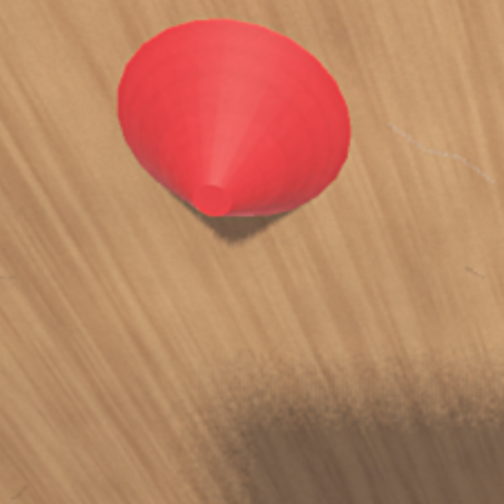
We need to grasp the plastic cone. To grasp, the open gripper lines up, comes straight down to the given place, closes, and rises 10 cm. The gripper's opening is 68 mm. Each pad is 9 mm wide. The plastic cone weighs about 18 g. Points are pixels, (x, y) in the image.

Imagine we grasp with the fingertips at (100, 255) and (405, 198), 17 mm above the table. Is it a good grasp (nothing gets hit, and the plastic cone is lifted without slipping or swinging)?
No
